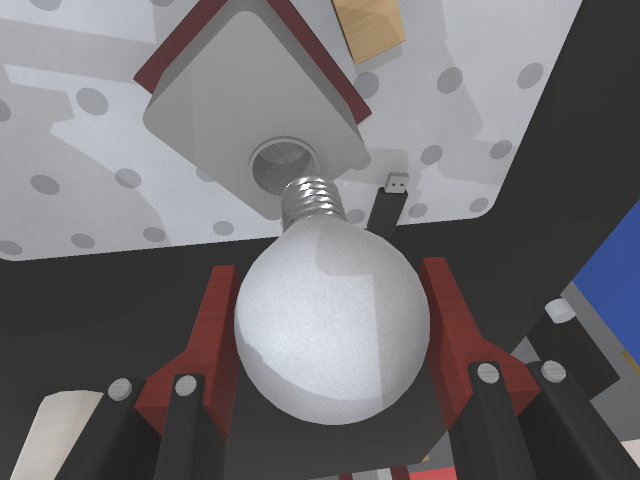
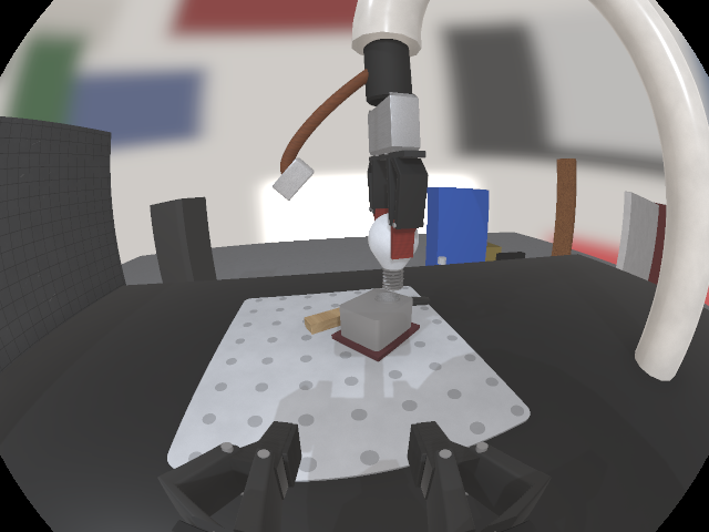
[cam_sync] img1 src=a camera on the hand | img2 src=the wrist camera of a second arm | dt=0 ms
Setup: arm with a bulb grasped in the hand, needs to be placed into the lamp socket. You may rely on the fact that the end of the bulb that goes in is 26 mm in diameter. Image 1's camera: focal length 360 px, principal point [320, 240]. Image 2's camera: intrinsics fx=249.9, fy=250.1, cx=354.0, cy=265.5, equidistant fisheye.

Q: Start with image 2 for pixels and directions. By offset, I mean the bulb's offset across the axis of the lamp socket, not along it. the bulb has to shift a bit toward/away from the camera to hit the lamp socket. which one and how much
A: toward, 12.1 mm

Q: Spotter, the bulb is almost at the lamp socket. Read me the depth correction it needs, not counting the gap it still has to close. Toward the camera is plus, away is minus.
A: +12.1 mm

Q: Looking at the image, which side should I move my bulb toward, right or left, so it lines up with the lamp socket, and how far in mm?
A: Left, 6.3 mm

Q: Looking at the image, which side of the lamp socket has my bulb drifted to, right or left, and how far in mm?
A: Right, 6.3 mm
